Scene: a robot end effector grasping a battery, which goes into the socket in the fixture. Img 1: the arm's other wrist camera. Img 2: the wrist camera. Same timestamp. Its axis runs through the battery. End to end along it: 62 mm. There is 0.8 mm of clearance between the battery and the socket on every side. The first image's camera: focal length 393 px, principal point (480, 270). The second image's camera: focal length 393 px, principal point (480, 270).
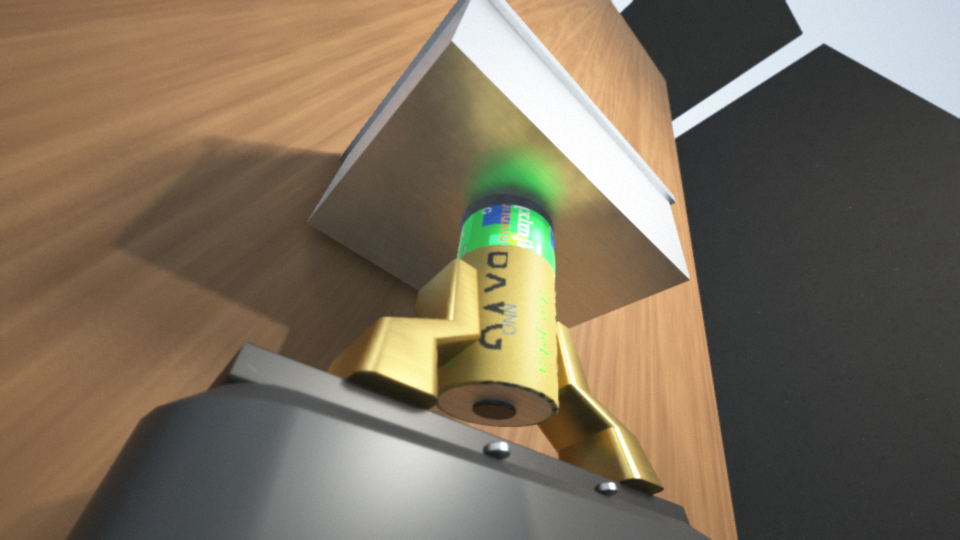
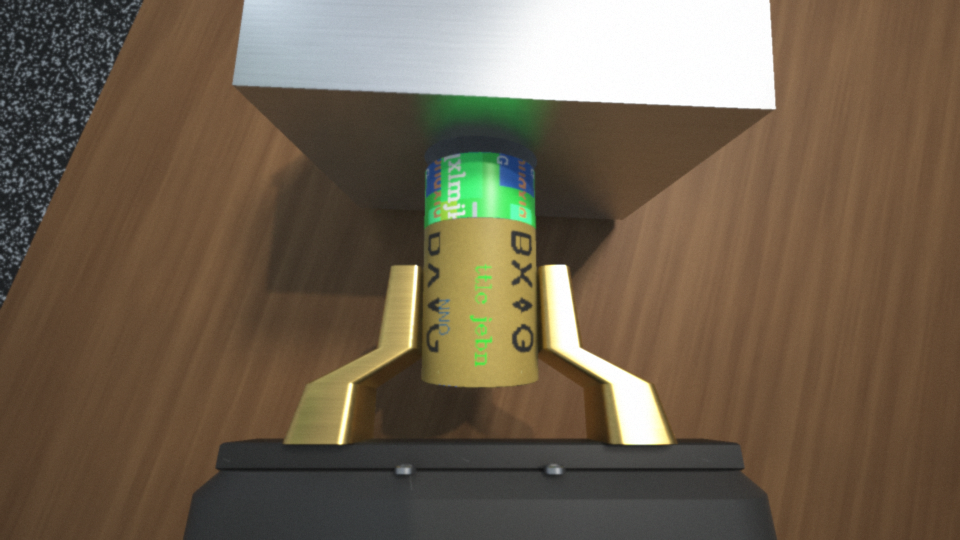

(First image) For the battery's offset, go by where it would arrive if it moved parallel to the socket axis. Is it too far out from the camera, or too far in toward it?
Too far in toward the camera, 1 mm.

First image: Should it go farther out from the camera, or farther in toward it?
Farther out from the camera, 1 mm.

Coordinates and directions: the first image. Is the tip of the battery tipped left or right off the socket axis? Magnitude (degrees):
left, 2°

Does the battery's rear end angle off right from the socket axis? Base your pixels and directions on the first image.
yes

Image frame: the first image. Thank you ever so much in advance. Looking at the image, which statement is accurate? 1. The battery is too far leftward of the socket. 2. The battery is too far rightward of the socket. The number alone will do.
2

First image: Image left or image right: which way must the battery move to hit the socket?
Image left

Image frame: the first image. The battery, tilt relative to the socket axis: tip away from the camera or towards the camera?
towards
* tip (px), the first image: (506, 238)
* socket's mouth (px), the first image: (506, 231)
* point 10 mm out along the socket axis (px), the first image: (503, 251)
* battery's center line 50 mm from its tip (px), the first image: (497, 368)
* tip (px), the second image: (479, 174)
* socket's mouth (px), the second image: (480, 162)
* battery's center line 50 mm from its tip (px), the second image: (479, 340)
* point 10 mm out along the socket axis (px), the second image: (479, 193)
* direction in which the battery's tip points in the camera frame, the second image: [0.00, -0.99, 0.14]
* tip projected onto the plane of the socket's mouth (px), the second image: (480, 160)
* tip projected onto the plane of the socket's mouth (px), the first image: (508, 230)
